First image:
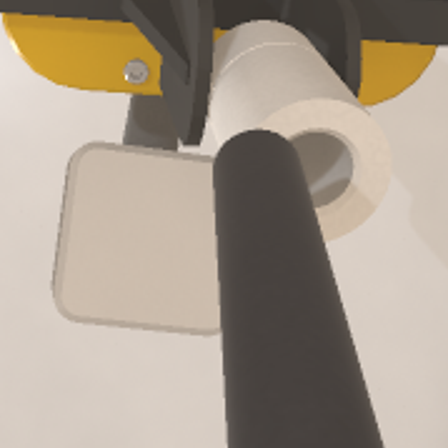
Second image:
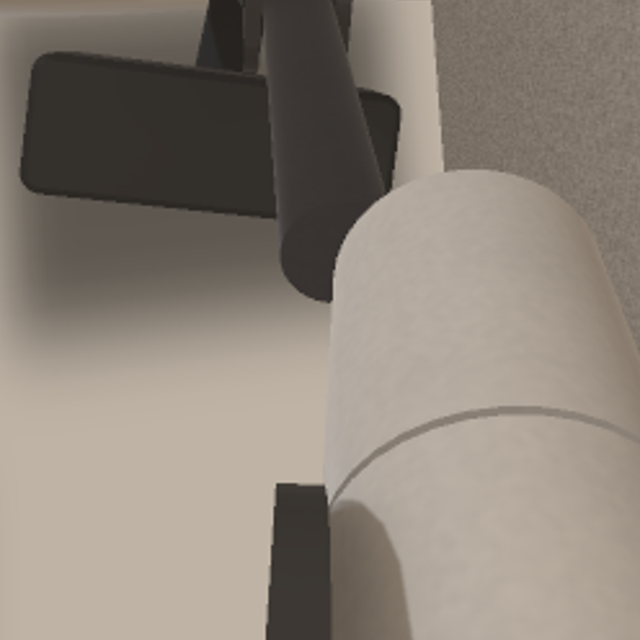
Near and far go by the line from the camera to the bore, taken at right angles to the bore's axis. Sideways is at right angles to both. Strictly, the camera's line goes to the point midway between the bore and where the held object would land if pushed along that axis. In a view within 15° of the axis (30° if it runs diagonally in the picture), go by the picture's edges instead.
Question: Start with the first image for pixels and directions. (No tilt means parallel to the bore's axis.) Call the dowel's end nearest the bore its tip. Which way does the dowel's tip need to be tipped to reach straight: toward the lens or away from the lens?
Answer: Toward the lens, by 5°.
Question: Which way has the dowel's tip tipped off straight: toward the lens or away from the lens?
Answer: Away from the lens, by 5°.
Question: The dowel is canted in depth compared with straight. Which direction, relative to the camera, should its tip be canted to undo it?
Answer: Toward the camera
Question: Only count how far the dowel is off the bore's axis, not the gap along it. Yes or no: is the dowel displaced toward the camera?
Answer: Yes
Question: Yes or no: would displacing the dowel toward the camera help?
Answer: No
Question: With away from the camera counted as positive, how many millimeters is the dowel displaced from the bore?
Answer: -7.9 mm
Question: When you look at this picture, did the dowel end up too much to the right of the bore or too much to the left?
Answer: left
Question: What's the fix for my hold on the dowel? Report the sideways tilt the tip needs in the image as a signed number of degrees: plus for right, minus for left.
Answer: -5°
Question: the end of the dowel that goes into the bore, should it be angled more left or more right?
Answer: left
